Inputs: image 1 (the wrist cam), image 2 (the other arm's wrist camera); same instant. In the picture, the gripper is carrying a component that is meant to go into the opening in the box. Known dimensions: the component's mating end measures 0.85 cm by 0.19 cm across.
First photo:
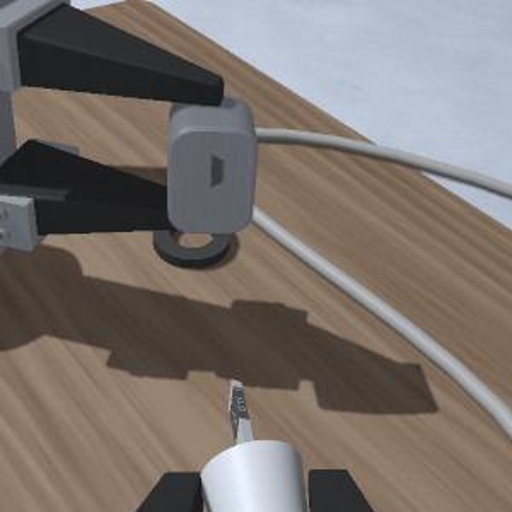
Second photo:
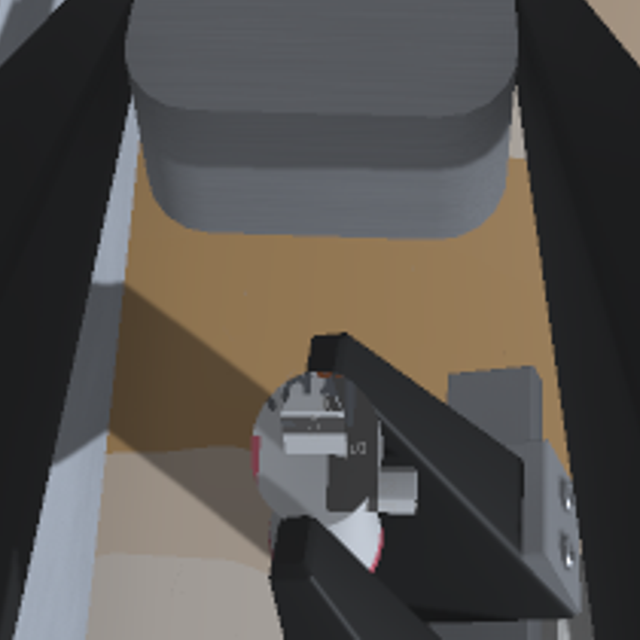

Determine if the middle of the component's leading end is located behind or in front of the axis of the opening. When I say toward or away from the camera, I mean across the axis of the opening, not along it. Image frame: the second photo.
behind
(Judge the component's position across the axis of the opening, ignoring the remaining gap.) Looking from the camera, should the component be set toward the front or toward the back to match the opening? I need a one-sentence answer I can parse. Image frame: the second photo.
It should be set toward the front.
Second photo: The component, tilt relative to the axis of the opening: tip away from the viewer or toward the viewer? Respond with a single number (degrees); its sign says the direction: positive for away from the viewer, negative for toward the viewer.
-5.9
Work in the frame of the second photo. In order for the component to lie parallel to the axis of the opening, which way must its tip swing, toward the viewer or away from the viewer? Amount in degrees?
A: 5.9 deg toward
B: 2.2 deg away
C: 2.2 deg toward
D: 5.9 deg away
D
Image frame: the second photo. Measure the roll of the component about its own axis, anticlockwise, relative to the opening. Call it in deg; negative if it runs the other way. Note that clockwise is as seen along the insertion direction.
-1.3
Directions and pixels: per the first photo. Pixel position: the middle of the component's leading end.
(234,392)
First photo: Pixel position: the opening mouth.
(217,172)
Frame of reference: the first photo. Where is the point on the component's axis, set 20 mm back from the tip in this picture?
(254,489)
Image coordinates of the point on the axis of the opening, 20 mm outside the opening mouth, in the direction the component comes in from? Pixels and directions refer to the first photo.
(220,217)
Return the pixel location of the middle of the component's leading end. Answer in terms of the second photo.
(311,403)
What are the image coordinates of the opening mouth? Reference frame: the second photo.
(370,110)
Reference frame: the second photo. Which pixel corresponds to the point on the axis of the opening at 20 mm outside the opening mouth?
(371,219)
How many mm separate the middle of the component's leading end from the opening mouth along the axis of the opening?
65.5 mm
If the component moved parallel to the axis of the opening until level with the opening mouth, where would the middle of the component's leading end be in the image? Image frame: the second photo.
(289,100)
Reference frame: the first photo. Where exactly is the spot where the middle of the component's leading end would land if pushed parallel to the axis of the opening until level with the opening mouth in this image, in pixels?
(219,198)
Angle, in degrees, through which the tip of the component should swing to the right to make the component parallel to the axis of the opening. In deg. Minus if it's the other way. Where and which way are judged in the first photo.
+5.8
